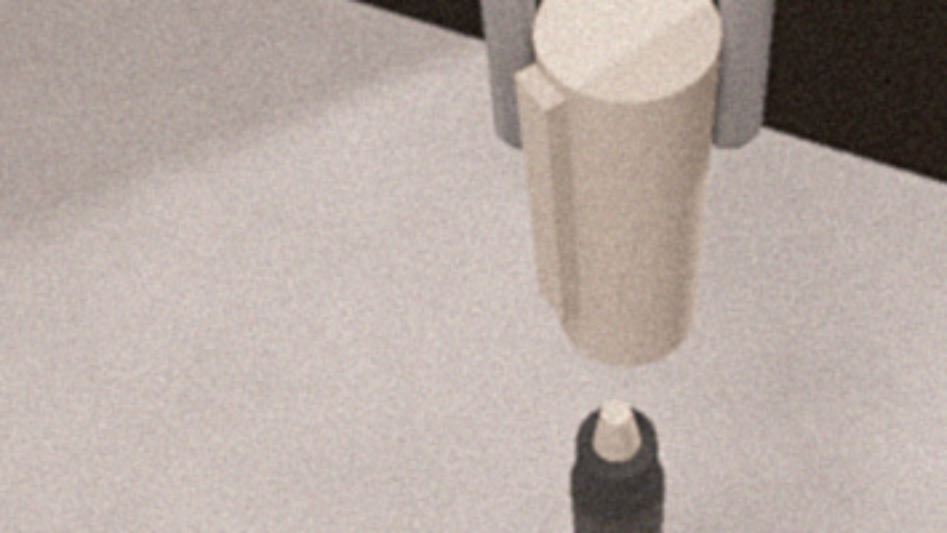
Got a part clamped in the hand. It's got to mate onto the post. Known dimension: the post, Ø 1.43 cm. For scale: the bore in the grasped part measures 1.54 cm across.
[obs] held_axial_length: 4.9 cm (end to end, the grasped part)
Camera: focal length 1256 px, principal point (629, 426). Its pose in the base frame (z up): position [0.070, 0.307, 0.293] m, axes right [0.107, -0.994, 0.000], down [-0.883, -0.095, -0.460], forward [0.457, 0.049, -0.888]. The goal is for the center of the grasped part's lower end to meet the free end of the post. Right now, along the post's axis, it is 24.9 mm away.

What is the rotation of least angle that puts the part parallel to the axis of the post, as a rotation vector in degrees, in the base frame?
[0, 0, 0]
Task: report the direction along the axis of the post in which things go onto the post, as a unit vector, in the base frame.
[0.00, 0.00, -1.00]
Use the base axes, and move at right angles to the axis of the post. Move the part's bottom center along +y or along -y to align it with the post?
+y
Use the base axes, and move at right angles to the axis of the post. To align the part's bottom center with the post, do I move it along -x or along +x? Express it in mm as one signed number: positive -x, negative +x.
2.3
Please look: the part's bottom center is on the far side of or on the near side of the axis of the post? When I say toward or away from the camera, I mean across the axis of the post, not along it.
far side
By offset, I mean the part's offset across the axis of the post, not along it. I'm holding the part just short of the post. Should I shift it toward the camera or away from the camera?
I should shift it toward the camera.
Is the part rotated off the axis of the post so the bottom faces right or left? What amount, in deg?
0°
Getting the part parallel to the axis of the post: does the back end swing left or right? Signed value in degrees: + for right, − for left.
0
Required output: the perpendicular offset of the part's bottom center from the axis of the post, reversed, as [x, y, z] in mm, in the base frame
[-2.3, 1.4, 0.0]
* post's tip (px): (616, 412)
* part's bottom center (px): (626, 308)
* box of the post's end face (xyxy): [601, 399, 630, 425]
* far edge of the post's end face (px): (616, 399)
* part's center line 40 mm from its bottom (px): (627, 98)
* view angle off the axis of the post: 28°
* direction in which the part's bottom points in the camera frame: [0.00, 0.46, 0.89]
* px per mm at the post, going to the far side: 5.9
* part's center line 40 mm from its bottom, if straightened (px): (626, 98)
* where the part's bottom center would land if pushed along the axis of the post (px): (627, 399)
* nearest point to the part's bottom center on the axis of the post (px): (614, 322)
